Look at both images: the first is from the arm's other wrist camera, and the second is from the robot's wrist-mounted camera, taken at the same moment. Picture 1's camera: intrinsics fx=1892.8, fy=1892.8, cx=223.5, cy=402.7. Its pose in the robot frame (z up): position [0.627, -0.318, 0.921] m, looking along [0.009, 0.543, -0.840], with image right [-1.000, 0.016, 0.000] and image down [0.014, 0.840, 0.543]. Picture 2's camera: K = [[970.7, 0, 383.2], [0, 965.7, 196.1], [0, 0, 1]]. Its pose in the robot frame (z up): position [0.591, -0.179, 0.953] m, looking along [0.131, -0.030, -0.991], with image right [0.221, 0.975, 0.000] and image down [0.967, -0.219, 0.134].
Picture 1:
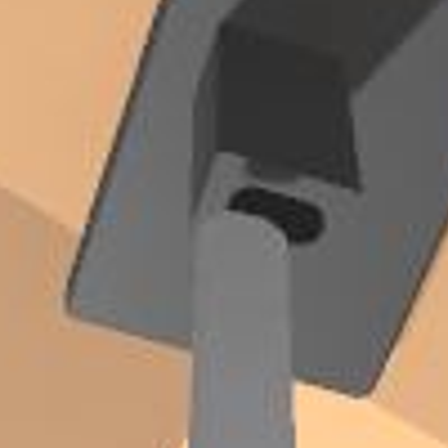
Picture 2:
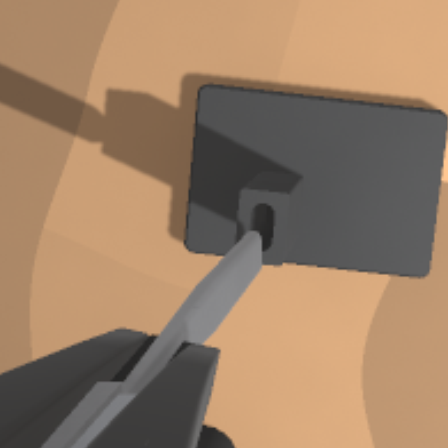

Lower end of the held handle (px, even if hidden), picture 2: (256, 248)
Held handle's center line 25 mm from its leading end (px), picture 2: (235, 272)
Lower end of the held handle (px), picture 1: (242, 223)

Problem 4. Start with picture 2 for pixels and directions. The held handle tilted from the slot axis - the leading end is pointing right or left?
Right

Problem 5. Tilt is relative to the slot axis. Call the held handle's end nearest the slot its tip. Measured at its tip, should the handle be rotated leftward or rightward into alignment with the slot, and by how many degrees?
Leftward, 2°
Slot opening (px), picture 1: (276, 216)
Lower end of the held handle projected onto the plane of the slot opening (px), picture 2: (259, 244)
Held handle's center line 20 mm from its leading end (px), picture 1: (242, 303)
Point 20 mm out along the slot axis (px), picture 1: (280, 301)

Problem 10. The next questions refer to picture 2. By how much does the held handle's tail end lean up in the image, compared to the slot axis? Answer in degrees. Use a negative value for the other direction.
-1

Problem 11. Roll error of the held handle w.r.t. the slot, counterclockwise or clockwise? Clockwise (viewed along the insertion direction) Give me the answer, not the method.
Counterclockwise

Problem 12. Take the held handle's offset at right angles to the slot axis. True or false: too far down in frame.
True
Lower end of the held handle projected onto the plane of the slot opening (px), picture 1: (242, 204)
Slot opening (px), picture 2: (261, 227)
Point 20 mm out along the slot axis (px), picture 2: (250, 242)

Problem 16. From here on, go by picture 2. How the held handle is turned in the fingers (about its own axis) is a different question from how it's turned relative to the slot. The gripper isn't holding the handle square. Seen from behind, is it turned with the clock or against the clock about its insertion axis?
It's turned against the clock.

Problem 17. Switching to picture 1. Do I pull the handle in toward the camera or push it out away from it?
Push it out away from the camera, 1.7 mm.
